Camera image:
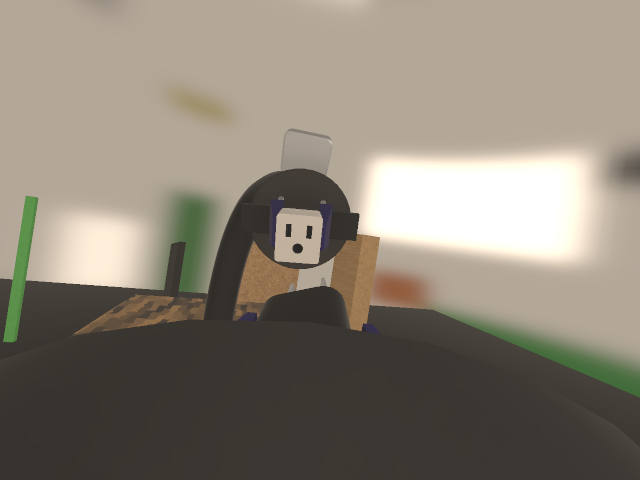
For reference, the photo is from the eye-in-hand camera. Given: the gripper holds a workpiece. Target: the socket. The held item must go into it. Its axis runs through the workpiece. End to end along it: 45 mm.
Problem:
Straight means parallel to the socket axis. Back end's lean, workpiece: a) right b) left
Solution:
b
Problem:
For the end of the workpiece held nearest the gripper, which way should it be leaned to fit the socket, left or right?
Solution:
right
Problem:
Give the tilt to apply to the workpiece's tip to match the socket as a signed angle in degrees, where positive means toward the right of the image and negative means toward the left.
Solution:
-4.0°
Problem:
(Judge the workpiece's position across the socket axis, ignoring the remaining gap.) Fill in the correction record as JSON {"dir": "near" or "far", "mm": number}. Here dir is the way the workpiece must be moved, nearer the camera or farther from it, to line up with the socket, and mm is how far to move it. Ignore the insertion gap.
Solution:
{"dir": "near", "mm": 10.5}
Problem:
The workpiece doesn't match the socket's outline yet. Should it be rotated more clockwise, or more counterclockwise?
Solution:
It should be rotated more clockwise.
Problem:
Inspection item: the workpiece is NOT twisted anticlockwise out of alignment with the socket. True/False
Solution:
False
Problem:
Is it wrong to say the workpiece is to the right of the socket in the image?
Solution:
No
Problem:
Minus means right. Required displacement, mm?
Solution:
7.7 mm
